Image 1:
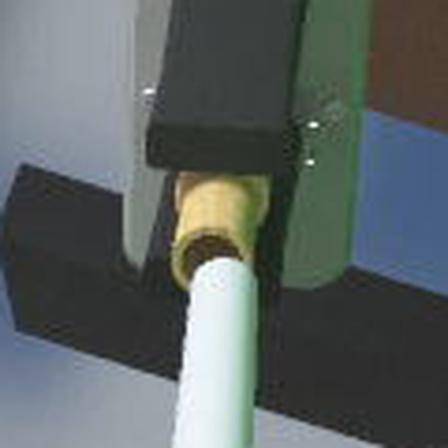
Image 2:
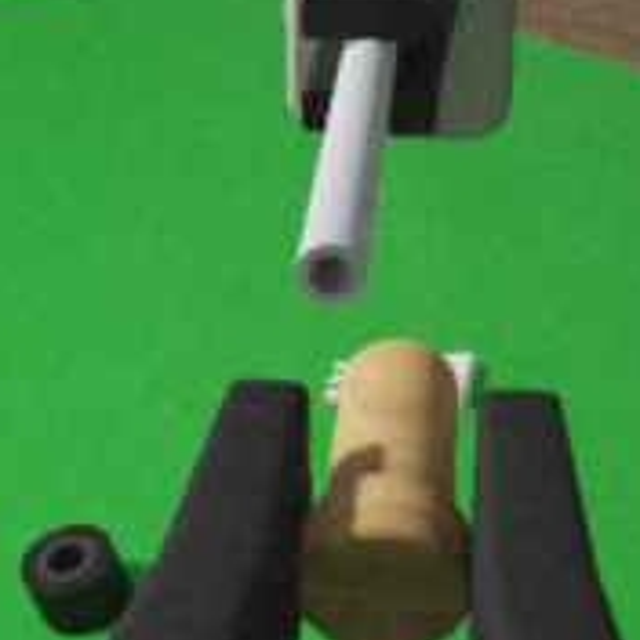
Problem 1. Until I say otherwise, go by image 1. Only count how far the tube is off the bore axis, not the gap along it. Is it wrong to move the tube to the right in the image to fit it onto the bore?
Yes
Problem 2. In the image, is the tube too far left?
No
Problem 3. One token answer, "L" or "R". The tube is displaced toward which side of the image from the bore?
R
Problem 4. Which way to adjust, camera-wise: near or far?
Far.
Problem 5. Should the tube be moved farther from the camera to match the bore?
Yes
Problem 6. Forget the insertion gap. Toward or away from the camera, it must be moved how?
Away from the camera
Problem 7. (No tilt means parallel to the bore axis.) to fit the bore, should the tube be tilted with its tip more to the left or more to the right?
right
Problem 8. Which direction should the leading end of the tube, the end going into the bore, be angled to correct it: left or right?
right
